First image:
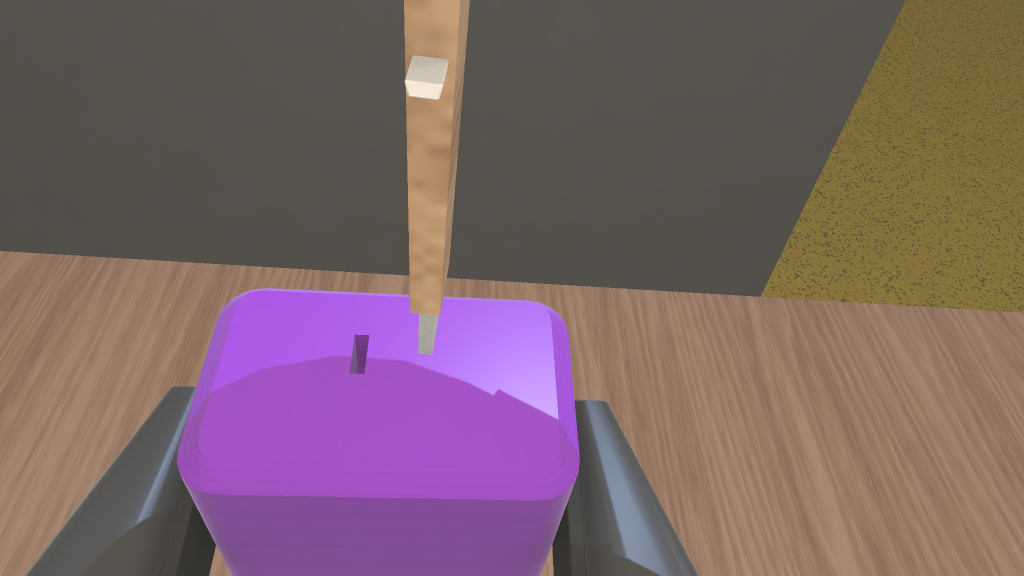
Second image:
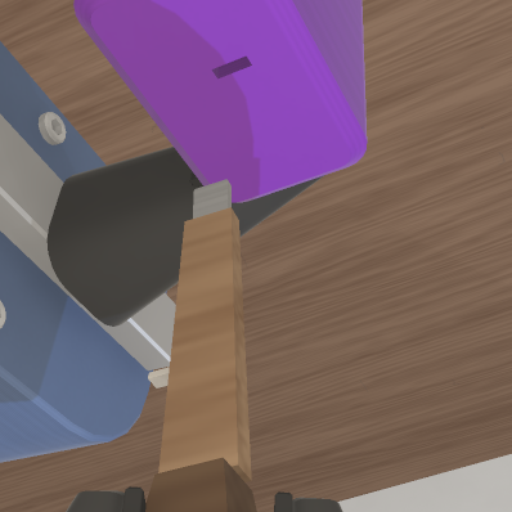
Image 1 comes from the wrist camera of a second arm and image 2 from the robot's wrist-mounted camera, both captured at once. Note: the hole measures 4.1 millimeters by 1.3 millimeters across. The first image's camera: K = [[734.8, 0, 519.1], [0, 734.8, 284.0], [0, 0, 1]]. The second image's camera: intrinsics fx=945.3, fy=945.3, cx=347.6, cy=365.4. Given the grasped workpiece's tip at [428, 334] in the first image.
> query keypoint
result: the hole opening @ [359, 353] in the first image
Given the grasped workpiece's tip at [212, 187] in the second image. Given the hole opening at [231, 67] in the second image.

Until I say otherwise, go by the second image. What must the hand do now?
Swing the grasped workpiece's rear end 3.0° left, pivoting on its leading end. Roll it 5.1° counterclockwise, as seen from its rear end. Move the grasped workpiece 0.7 mm right and 7.8 mm towards the camera. Then guide it straight in.
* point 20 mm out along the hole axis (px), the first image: [343, 178]
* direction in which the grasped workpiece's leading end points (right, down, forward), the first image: [-0.11, 0.70, 0.71]
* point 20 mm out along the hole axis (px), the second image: [218, 203]
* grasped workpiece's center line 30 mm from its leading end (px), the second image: [206, 426]
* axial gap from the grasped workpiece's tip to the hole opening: 9.8 mm
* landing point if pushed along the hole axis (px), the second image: [219, 125]
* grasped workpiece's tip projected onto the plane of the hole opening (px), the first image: [426, 405]

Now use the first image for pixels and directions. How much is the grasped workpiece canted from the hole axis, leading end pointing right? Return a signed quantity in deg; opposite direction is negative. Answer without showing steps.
-0.5
